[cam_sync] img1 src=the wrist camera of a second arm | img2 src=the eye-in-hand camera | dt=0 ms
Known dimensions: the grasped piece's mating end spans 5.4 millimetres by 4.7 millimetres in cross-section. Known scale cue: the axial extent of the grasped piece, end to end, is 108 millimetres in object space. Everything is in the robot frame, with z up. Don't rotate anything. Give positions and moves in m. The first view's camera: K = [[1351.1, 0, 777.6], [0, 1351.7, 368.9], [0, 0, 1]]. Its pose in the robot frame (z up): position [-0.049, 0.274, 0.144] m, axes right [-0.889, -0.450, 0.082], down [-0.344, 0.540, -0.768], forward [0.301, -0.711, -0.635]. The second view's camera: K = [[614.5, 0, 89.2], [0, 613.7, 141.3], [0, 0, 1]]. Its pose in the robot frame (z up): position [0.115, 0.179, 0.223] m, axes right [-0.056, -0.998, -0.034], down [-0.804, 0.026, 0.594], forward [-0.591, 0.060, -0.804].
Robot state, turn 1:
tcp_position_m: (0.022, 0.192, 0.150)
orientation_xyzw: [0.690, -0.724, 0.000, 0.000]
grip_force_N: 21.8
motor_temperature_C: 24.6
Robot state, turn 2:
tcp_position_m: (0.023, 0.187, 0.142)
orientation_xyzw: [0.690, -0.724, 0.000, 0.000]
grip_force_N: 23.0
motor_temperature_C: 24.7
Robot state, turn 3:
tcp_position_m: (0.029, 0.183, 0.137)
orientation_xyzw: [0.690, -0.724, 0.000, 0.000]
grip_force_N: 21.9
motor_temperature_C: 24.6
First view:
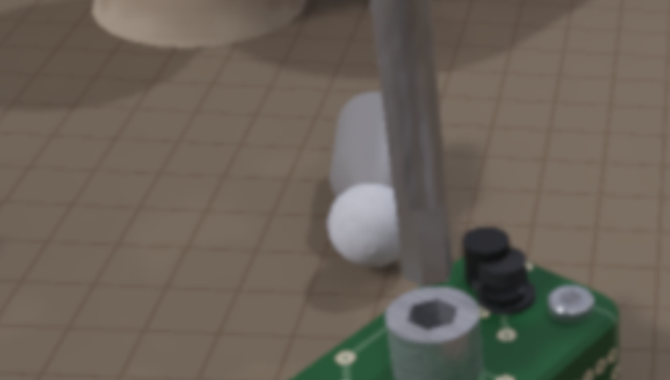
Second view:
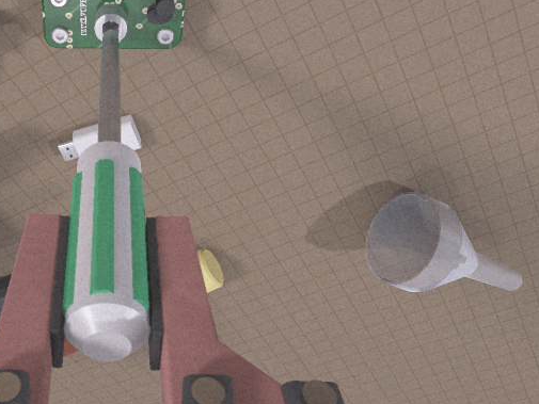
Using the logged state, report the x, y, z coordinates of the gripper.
(0.029, 0.183, 0.137)
